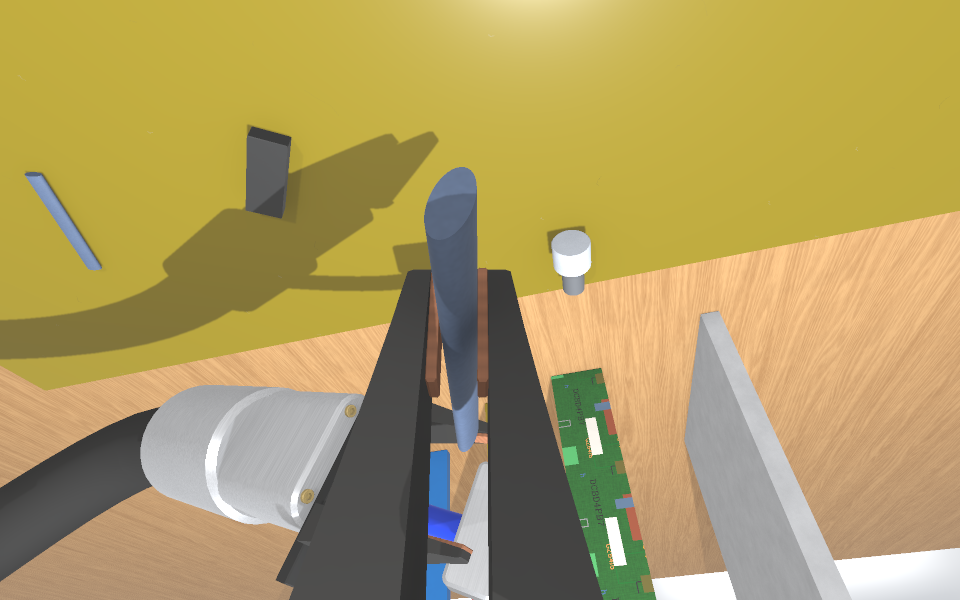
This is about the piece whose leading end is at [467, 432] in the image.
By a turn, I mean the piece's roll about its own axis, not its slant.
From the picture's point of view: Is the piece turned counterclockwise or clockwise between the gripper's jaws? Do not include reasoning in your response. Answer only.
clockwise
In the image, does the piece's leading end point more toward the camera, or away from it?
away
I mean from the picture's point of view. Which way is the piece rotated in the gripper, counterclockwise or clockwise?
clockwise
